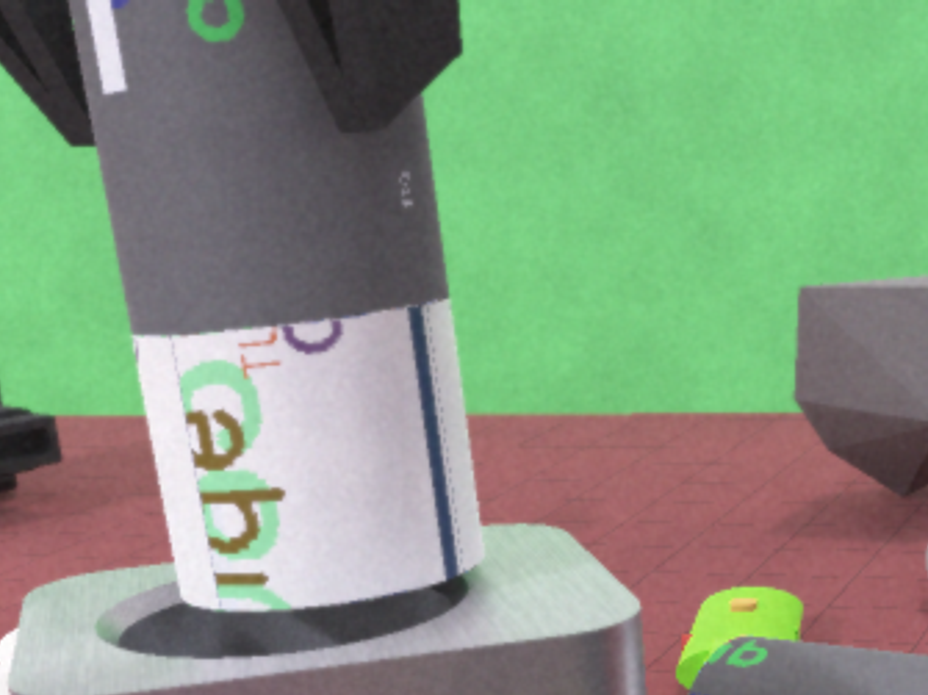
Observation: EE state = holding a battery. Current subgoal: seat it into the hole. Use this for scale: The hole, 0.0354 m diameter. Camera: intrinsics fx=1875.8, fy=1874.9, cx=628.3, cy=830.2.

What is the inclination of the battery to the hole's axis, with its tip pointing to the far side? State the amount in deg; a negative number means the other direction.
-2.9
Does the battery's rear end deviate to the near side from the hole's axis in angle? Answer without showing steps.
No
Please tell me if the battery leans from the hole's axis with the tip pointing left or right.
Right
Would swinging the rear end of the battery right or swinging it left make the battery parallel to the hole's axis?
Right
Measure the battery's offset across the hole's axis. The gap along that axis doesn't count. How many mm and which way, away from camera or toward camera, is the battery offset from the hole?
5.2 mm away from the camera.
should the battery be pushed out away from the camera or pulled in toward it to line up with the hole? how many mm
pulled in toward the camera, 5.2 mm
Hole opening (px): (284, 603)
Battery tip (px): (334, 576)
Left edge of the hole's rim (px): (115, 622)
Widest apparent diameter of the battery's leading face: 304 px
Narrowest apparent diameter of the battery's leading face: 57 px
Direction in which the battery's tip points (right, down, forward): [0.11, 0.94, 0.33]
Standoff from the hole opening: 1.0 mm
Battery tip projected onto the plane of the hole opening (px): (335, 585)
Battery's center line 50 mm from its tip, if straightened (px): (272, 85)
